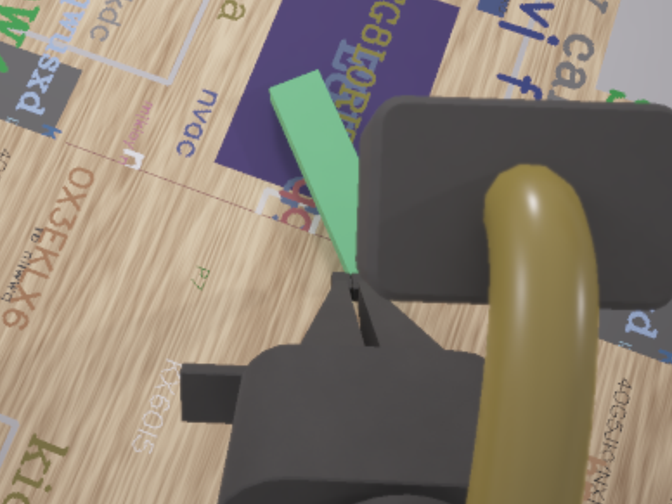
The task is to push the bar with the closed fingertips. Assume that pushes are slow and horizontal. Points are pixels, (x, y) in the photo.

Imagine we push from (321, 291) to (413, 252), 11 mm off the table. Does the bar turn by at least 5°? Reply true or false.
true
